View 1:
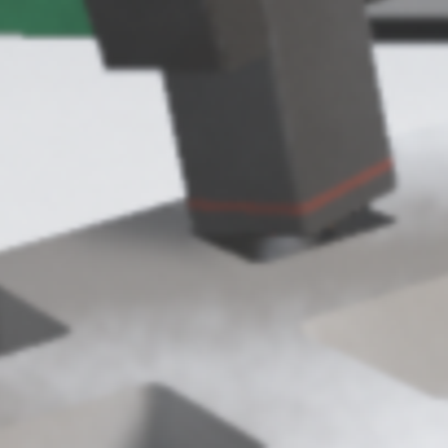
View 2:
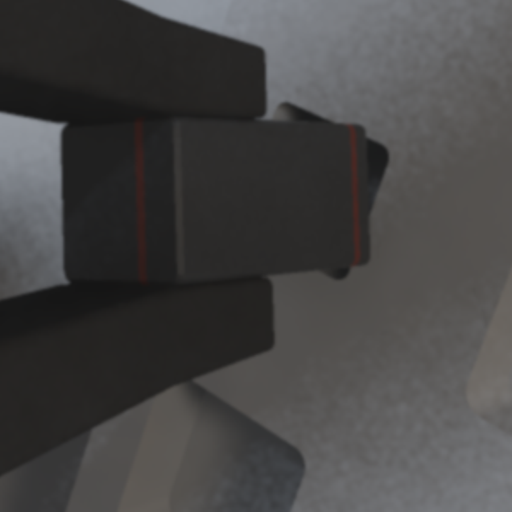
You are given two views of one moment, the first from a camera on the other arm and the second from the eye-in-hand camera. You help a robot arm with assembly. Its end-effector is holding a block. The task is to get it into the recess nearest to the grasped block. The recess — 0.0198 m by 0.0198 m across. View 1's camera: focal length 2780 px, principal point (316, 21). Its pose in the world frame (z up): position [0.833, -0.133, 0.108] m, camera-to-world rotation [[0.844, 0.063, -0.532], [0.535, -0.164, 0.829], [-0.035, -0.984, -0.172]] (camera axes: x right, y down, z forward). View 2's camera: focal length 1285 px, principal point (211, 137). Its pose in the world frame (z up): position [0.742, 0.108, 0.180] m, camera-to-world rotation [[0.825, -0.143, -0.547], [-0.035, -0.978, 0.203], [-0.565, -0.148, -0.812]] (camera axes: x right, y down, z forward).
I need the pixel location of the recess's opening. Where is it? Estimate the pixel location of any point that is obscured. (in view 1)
(292, 226)

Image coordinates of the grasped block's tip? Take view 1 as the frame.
(295, 210)

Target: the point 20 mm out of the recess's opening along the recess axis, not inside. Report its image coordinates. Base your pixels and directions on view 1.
(267, 65)

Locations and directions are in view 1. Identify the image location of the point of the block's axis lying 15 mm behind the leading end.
(272, 89)

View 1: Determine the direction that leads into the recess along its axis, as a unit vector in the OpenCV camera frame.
[0.14, 0.96, 0.23]

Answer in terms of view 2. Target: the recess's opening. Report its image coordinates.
(311, 189)

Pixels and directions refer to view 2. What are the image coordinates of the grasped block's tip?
(312, 196)

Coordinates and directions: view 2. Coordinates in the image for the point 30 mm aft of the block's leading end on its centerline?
(165, 200)

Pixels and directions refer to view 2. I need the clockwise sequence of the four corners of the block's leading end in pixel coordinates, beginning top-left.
(258, 134), (364, 127), (369, 261), (262, 260)

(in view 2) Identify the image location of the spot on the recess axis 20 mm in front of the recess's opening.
(224, 189)

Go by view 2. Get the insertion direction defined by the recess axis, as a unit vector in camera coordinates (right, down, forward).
[0.61, 0.03, 0.79]

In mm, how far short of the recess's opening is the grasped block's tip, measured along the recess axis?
2 mm

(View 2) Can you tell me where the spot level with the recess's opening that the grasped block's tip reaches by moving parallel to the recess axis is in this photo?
(322, 196)

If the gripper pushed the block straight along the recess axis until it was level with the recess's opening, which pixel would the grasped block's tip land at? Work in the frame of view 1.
(298, 230)

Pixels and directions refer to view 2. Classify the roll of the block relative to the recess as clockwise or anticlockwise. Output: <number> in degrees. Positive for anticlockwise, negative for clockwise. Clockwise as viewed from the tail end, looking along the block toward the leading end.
24

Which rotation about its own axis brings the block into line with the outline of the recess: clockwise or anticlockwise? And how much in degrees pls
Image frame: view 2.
clockwise, 24 degrees

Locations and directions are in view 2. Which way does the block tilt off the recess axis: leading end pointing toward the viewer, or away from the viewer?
toward

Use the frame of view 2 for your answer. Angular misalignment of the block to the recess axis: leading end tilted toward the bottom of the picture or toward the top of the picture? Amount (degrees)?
up, 1 degree

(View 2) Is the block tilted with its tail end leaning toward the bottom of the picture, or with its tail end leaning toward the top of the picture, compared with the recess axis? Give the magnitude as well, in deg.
down, 1 degree

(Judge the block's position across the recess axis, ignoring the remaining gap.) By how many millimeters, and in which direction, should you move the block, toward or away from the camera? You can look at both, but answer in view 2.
2 mm away from the camera

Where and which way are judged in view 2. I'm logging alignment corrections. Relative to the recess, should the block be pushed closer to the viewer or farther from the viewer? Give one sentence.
It should be pushed farther from the viewer.

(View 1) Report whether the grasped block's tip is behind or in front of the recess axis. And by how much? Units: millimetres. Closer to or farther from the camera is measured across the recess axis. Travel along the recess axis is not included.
in front, 2 mm

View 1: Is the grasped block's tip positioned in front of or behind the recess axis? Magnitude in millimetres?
in front, 2 mm
